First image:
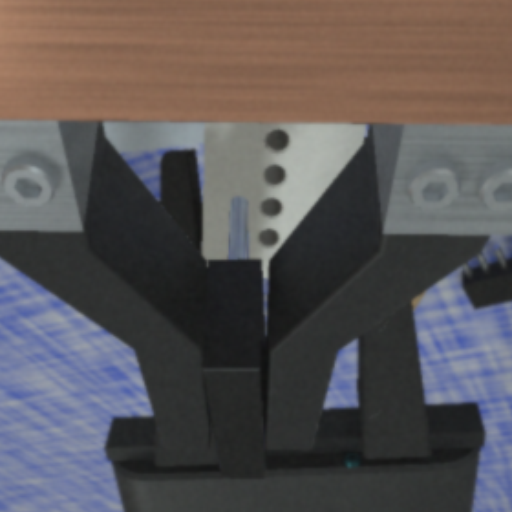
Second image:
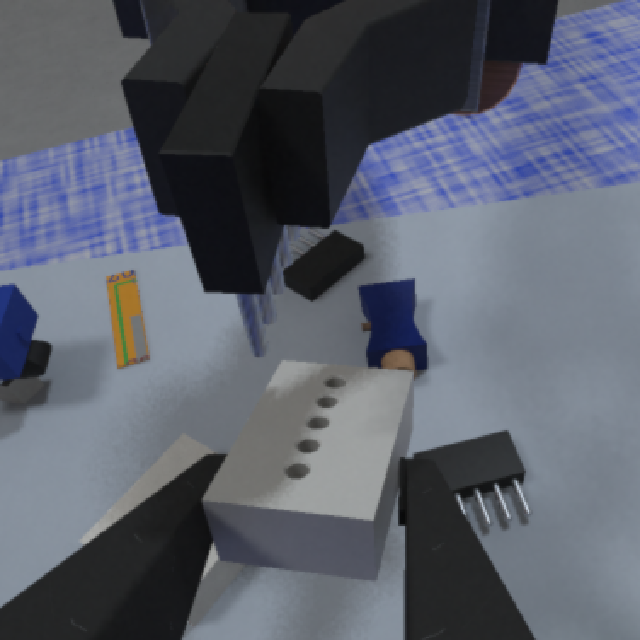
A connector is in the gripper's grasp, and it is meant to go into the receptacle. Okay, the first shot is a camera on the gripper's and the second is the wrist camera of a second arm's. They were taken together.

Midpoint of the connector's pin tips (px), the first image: (243, 261)
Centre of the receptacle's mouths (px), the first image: (274, 176)
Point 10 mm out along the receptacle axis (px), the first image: (273, 202)
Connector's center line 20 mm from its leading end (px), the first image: (240, 348)
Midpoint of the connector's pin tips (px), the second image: (277, 289)
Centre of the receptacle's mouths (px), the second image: (318, 421)
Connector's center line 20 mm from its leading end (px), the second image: (256, 190)
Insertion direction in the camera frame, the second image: [0.01, 0.76, 0.65]
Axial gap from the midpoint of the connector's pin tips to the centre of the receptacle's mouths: 31 mm
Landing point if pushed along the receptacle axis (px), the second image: (295, 419)
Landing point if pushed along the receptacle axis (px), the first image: (251, 174)
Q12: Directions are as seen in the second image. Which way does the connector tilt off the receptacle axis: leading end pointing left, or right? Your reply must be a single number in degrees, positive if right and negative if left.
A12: 3
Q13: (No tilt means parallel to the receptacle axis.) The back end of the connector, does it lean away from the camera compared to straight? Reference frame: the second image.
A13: No
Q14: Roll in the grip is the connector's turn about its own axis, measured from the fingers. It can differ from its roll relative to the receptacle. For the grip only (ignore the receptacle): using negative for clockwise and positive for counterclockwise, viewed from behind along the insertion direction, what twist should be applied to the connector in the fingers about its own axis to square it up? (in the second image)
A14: -3°
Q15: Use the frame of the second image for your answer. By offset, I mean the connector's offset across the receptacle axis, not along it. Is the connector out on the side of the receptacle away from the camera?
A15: Yes
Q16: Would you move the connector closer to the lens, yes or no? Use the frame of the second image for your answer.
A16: Yes
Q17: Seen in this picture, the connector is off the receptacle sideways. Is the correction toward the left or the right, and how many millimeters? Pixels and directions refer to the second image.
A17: Toward the right, 5 mm
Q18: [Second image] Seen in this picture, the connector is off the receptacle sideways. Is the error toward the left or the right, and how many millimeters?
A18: Toward the left, 5 mm
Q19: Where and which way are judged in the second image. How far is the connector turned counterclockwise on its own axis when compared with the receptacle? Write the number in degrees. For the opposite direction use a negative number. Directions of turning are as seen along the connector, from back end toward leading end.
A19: 5
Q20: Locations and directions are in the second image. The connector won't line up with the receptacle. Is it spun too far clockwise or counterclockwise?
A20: It's spun 5° too far counterclockwise.
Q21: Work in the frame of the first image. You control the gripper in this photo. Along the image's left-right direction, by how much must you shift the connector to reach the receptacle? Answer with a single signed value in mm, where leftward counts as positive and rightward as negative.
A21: -5 mm
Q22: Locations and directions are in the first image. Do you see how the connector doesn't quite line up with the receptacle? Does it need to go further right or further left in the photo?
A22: It needs to go further right.
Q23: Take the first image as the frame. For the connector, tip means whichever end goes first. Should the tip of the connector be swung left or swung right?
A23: It should be swung right.
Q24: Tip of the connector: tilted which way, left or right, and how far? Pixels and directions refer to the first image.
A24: 2° to the left
